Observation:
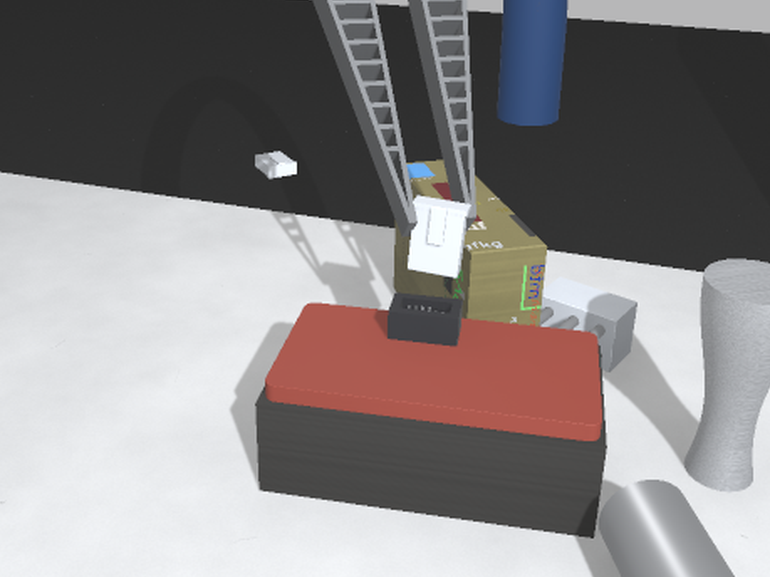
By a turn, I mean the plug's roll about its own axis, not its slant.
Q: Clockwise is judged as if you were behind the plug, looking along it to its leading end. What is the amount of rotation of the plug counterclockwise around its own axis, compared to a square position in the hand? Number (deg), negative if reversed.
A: -29
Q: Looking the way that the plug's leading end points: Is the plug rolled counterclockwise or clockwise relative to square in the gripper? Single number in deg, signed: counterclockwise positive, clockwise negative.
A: -29
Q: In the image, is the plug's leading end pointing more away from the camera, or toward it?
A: Away
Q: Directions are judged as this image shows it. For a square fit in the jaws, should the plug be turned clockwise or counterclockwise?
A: Counterclockwise
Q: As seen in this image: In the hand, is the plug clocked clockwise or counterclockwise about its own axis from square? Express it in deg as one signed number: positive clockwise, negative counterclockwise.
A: 29
